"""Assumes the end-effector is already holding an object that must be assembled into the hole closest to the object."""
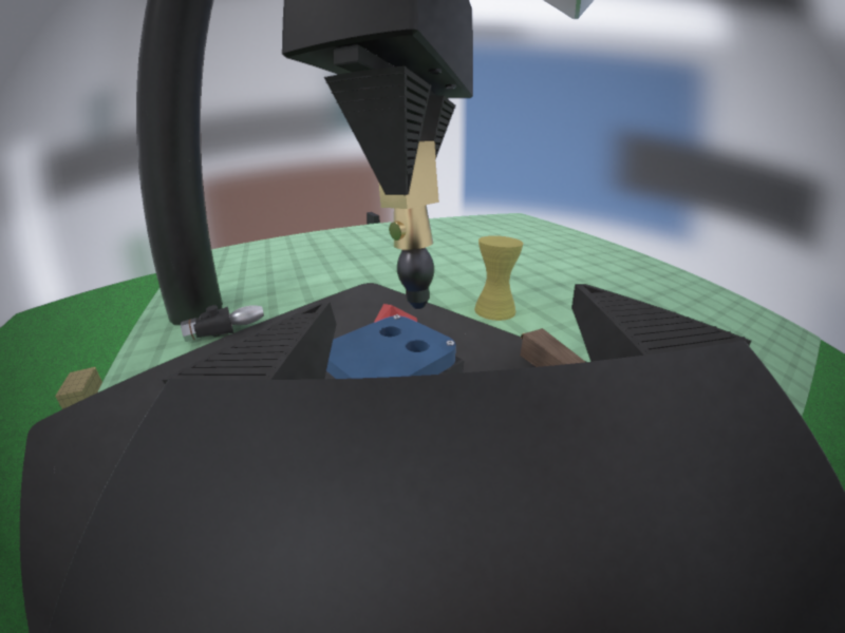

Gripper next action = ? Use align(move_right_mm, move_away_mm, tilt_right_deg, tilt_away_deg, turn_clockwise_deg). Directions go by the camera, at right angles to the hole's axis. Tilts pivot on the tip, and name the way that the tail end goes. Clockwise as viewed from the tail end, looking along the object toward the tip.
align(-1.0, 1.2, 4, -1, 0)
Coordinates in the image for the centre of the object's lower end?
(418, 306)
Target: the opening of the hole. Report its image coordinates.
(417, 345)
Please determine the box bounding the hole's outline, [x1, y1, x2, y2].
[405, 339, 429, 351]
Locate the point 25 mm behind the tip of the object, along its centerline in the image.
(414, 260)
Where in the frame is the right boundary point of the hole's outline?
(429, 345)
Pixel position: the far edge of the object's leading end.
(418, 304)
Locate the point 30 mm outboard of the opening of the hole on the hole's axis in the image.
(416, 295)
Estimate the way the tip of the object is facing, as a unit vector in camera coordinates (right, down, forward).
[0.07, 0.90, 0.44]
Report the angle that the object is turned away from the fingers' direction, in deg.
4
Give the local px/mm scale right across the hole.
1.8
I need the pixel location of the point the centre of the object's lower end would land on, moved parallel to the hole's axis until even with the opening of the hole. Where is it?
(419, 346)
